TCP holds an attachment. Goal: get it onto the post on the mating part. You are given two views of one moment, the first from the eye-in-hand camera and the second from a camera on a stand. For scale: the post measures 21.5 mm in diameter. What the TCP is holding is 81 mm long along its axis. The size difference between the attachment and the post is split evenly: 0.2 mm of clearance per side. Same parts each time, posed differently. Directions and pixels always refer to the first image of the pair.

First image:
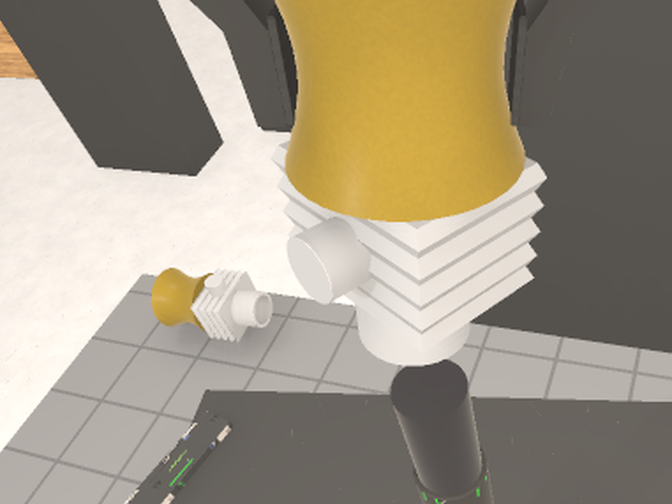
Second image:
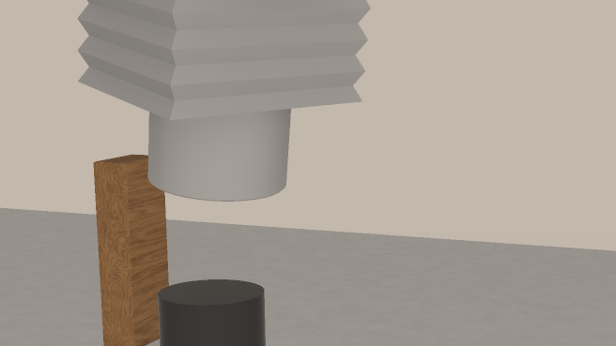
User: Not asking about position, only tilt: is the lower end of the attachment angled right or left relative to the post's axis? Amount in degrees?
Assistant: Left, 9°
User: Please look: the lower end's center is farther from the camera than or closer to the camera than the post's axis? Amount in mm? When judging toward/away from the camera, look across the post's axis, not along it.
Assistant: Farther, 2.0 mm

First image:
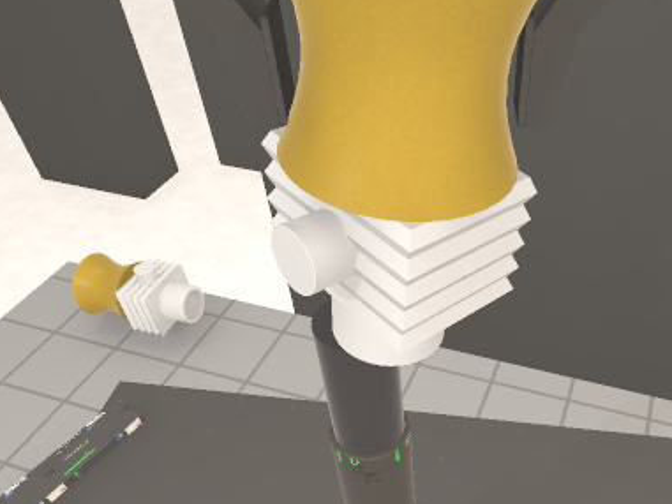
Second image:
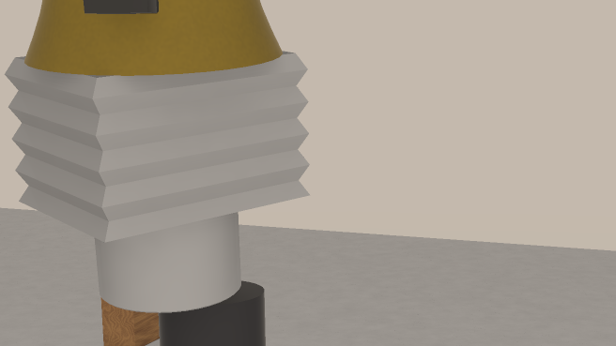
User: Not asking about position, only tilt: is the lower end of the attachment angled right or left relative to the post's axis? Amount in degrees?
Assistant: Left, 7°
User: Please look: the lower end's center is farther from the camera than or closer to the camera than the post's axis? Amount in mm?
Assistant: Closer, 7.3 mm

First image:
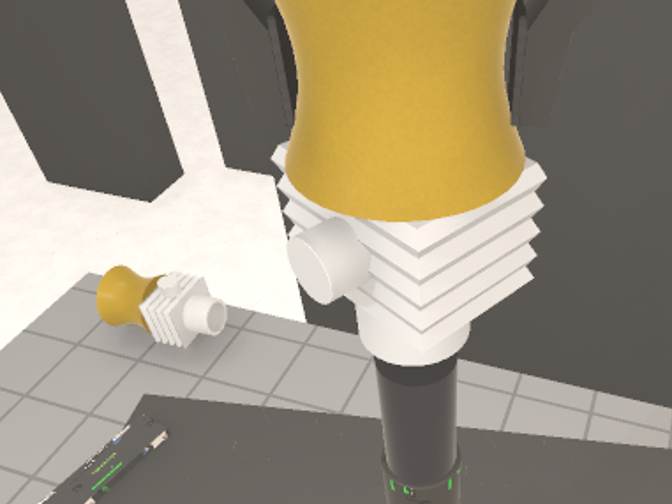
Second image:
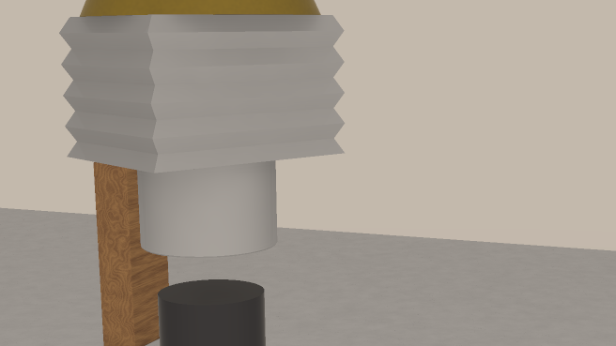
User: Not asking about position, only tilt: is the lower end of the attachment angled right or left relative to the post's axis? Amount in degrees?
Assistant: 0°
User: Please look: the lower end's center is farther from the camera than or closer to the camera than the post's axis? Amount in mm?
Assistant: 0.0 mm
